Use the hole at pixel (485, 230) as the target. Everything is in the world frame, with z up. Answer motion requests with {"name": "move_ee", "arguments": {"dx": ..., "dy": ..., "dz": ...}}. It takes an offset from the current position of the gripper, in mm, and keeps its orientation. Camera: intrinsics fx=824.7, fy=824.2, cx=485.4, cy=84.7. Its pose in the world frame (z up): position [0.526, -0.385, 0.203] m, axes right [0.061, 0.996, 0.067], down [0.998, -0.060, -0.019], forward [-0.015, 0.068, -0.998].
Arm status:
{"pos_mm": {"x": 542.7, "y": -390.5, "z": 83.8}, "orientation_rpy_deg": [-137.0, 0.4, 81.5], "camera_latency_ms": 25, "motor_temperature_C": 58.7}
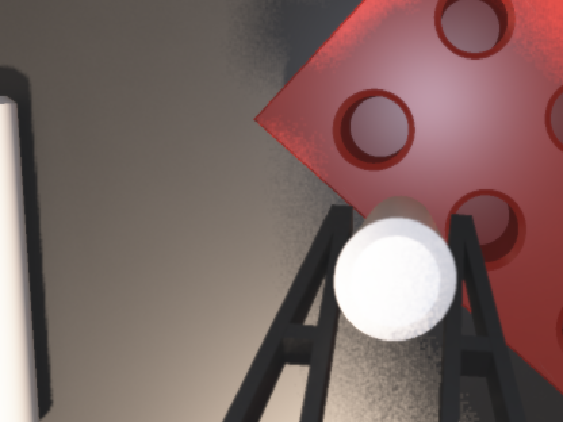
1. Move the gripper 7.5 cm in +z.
{"name": "move_ee", "arguments": {"dx": 0.0, "dy": 0.0, "dz": 75.0}}
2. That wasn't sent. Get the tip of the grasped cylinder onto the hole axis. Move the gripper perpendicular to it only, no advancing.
{"name": "move_ee", "arguments": {"dx": 1.8, "dy": 17.9, "dz": 0.0}}
